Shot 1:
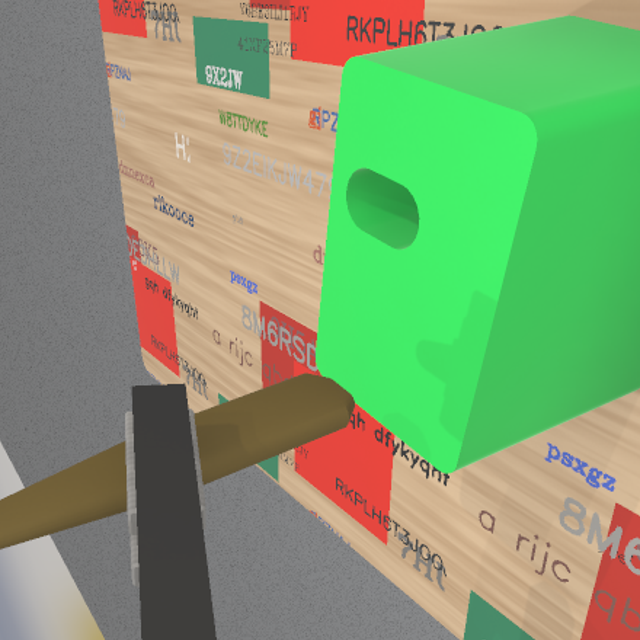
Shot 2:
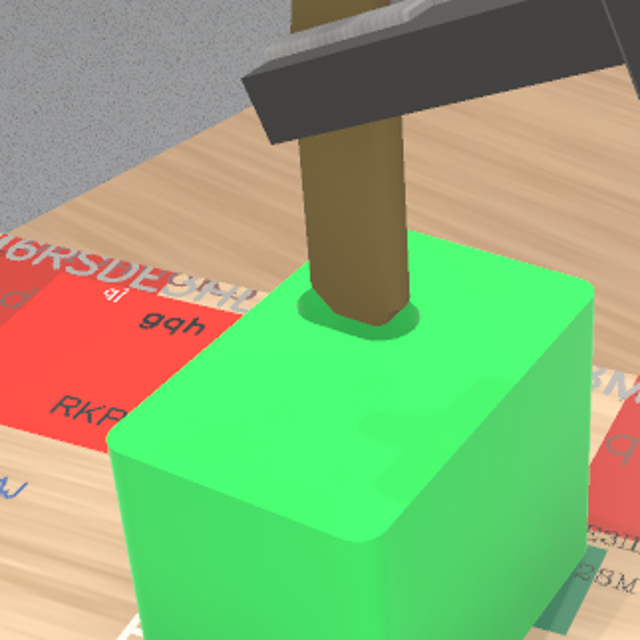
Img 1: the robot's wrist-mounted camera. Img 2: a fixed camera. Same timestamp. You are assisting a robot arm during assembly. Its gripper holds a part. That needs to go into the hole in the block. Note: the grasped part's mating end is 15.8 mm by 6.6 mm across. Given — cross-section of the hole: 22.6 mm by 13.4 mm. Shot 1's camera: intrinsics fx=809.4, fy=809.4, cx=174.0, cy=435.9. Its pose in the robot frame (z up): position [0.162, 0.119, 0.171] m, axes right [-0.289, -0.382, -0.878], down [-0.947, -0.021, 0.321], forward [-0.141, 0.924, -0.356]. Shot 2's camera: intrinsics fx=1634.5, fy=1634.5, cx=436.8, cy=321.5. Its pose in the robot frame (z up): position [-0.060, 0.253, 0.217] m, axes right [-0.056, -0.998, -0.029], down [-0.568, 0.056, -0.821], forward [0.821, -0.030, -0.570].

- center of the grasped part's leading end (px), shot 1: [339, 394]
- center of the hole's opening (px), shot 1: [380, 208]
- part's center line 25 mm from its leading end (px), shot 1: [234, 434]
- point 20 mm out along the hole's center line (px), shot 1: [301, 230]
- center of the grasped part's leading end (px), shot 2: [361, 313]
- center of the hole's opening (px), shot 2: [358, 310]
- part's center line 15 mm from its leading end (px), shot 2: [355, 225]
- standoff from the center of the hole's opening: 22.0 mm
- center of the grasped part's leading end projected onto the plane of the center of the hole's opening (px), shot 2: [369, 430]
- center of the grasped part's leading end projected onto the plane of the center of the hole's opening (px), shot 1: [424, 362]
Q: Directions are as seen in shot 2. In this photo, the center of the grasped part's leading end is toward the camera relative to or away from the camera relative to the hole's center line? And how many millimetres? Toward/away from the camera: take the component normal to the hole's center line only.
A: 33.1 mm toward
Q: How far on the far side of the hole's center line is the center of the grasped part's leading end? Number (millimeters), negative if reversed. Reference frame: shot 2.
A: -33.1
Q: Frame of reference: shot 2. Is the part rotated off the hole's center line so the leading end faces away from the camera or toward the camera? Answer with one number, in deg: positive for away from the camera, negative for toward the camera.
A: 0
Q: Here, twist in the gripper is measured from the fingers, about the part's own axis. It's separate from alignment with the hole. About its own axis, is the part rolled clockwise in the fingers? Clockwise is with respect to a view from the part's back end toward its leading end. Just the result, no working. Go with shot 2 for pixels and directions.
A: no
